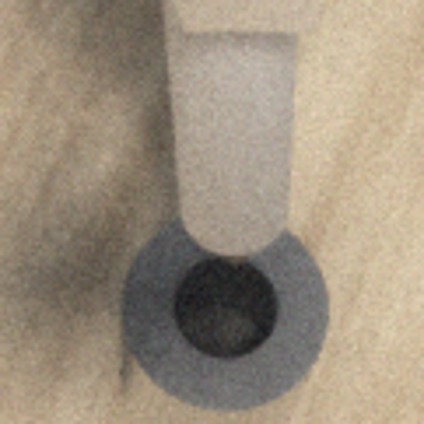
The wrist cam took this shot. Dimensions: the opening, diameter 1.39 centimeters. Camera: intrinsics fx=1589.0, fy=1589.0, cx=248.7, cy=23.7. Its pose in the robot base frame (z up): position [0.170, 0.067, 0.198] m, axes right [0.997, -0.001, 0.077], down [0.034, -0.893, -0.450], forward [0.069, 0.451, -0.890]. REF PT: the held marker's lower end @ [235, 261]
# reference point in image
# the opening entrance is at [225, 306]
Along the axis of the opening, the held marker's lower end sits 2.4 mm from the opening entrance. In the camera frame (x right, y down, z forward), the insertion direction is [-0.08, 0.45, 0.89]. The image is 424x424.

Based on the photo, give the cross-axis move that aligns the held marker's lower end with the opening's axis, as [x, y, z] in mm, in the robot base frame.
[-1.1, -5.4, 0.0]
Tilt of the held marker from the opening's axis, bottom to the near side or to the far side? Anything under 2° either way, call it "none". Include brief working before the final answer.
If it were straight, the held marker would be seen about 19° from end-on
It's seen about 24° from end-on
Its upper end leans 24 - 19 = 5° to the far side, so its bottom points to the near side
Answer: near side
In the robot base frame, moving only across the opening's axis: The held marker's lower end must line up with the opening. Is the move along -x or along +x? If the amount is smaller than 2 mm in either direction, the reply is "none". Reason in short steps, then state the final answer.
Move right ≈ 0.0 mm, along [0.98, -0.20, 0.00]
Move to the far side ≈ -5.5 mm, along [0.20, 0.98, 0.00]
x: 0.0 × 0.98 + -5.5 × 0.2 = -1.1 mm
Answer: none
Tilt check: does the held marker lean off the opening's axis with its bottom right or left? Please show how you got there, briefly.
Bottom at [235, 261]
50 mm back along its center line: [232, 67]
If it were straight, that would be at [269, 108]
The difference has a component of 45.3 px left
At about 9.65 px/mm, that's 45.3 / 9.65 = 4.7 mm
Its upper end leans asin(4.7 / 50) = 5° that way, so its bottom points right
Answer: right
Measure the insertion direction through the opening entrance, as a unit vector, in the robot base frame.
[0.00, 0.00, -1.00]
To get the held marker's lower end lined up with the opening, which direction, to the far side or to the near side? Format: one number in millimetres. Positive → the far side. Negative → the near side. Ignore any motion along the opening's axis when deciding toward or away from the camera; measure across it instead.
-5.5
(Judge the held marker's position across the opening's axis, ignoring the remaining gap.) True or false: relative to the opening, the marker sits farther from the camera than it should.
True
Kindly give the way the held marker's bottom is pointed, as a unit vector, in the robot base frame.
[0.08, -0.09, -0.99]
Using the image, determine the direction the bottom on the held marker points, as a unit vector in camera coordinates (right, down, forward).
[0.00, 0.53, 0.85]
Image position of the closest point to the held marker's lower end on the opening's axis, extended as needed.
[226, 301]
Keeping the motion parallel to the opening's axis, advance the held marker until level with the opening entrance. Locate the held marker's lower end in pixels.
[234, 267]
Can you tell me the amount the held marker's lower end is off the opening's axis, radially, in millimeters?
5.5
